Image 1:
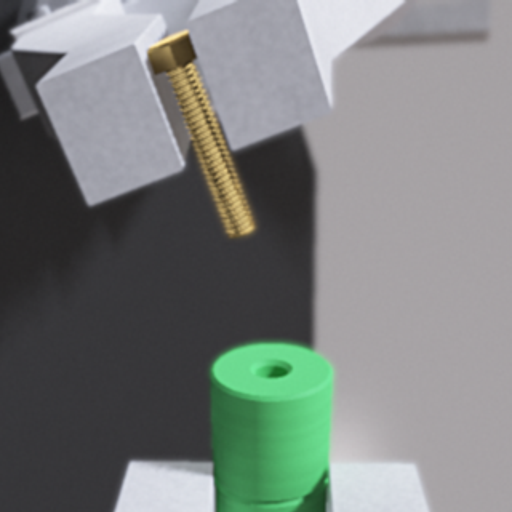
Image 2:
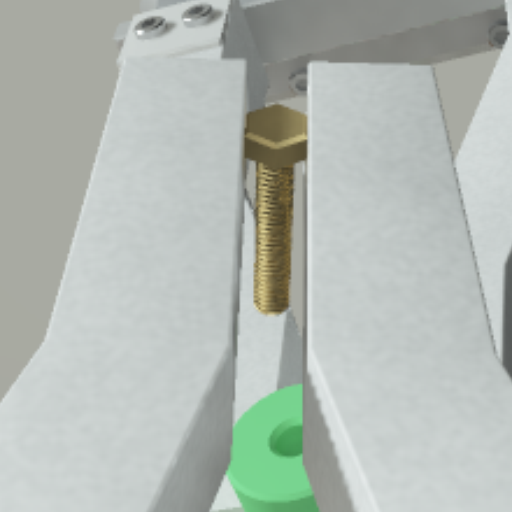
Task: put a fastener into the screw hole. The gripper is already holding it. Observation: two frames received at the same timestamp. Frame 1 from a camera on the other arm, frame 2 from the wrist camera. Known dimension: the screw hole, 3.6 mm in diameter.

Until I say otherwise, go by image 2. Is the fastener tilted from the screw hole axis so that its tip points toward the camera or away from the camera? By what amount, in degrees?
away, 10°

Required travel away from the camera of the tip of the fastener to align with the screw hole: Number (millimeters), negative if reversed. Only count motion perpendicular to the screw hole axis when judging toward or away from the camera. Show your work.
Image 2: tip at x=271, y=303, screw hole at x=293, y=437
Image 1: tip at x=242, y=232, screw hole at x=271, y=368
Let g be the gap along the axis, d the offset away from image 2's camera, and s the offset to the right in image 2
s ≈ 2.9 mm
In image 2 it looks 10.3 mm out along the axis: 0.72 g + 0.69 d - 0.01 s = 10.3
In image 1 it looks 13.6 mm out along the axis: 0.89 g - 0.42 d - 0.16 s = 13.6
Solving: g = 15.3 mm, d = -1.0 mm
Answer: 1.0

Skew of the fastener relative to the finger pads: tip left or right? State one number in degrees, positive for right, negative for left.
0

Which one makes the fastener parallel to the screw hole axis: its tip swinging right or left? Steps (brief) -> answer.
Tip at x=271, y=303
10 mm back along its center line: x=274, y=213
If it were straight, that would be at x=231, y=212
The difference has a component of 38.0 px right
At about 12.78 px/mm, that's 38.0 / 12.78 = 3.0 mm
Its back end leans asin(3.0 / 10) = 17° that way, so its tip points left
Answer: right
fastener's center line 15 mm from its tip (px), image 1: x=186, y=83
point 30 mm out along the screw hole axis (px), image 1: x=273, y=77
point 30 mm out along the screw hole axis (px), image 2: x=174, y=176
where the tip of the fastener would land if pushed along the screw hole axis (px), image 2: x=326, y=429
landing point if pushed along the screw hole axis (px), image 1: x=243, y=369
